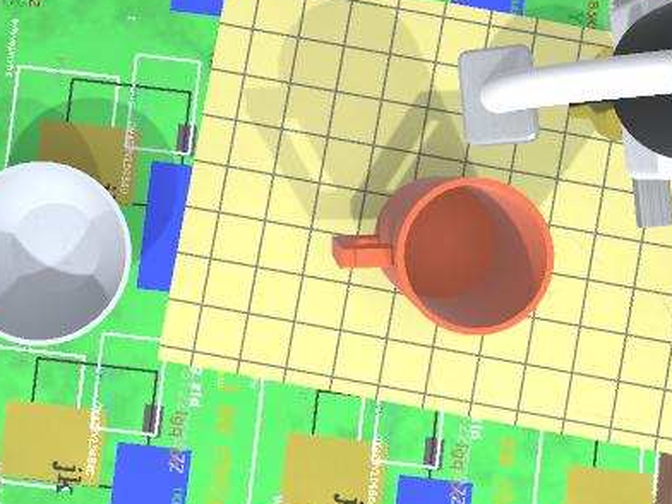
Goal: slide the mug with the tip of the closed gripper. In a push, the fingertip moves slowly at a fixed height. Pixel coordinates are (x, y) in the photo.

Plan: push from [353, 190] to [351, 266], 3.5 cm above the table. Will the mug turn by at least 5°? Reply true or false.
true

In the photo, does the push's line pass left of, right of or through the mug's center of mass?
Left of it

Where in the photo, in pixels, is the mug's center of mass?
[441, 246]

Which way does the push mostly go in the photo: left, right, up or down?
down
